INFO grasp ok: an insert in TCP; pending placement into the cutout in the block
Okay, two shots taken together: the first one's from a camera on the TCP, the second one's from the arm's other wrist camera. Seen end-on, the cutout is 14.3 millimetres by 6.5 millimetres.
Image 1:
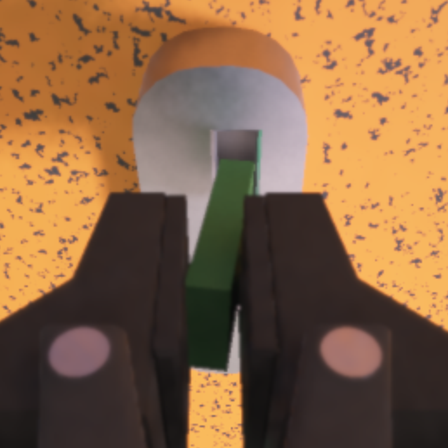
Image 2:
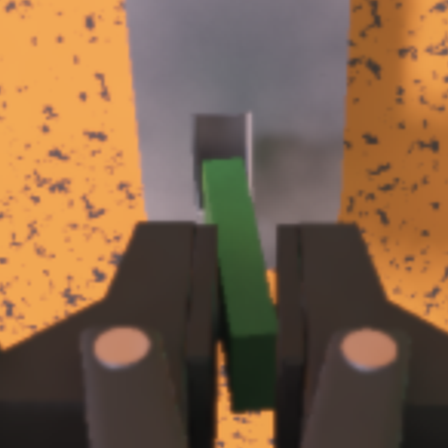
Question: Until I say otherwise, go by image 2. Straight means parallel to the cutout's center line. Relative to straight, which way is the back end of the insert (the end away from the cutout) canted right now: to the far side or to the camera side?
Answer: Far side

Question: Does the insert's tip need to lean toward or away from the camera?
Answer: It needs to lean away from the camera.

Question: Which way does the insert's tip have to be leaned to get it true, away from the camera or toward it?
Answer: Away

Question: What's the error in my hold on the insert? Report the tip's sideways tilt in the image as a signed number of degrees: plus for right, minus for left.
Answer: -6.7°

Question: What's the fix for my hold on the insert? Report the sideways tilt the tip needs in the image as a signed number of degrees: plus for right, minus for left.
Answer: 6.7°

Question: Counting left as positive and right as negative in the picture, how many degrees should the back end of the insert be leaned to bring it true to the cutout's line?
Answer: 6.7°
